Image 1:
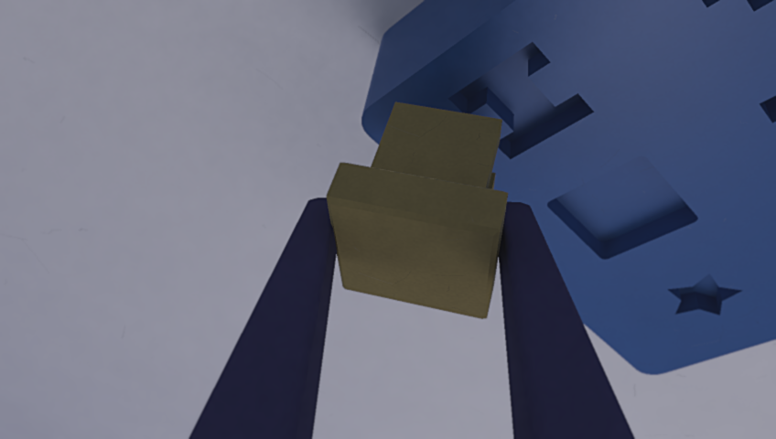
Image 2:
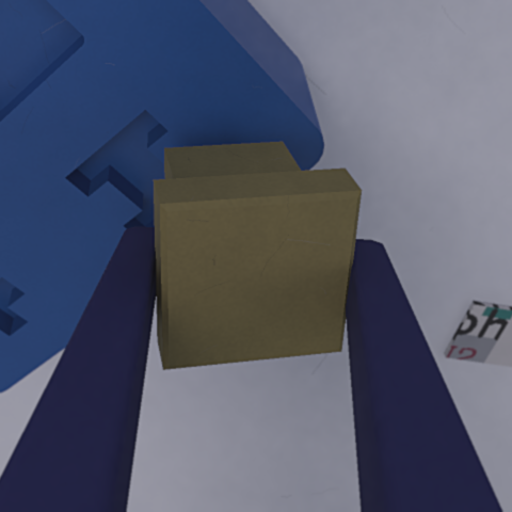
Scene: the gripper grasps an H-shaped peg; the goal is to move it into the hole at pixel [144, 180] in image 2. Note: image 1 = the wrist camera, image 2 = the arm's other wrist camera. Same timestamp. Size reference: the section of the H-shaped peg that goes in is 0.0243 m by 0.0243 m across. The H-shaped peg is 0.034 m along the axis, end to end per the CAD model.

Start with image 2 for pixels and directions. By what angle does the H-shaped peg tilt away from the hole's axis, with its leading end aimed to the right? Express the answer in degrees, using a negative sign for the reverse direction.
-8
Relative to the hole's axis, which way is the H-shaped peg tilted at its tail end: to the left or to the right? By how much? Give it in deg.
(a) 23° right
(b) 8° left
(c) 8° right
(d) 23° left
c
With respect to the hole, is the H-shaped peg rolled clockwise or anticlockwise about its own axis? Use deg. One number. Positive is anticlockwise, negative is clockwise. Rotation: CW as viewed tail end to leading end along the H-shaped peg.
-43
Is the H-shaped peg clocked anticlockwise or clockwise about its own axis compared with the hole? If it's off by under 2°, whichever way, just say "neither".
clockwise
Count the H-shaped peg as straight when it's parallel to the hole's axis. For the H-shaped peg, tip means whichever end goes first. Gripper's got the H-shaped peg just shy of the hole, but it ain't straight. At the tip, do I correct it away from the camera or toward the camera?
Toward
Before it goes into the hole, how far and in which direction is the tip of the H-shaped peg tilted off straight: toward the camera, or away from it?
7° away from the camera
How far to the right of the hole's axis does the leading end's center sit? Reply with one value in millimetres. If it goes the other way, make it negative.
16.8
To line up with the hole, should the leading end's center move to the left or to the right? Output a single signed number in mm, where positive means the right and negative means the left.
-16.8
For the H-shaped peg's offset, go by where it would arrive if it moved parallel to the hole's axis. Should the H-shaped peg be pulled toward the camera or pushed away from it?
pushed
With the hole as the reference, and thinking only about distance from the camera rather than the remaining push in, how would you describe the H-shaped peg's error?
Closer to the camera than the target
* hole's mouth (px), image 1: (520, 105)
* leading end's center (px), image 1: (446, 147)
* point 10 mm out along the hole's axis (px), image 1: (520, 131)
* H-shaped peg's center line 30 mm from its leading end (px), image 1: (415, 249)
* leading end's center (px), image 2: (222, 198)
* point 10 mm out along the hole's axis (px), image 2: (143, 205)
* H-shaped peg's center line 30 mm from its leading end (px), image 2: (254, 274)
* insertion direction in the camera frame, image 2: [-0.05, -0.62, 0.79]
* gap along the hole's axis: 13.1 mm
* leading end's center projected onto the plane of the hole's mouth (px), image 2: (220, 165)
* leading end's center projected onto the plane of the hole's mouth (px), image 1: (450, 113)
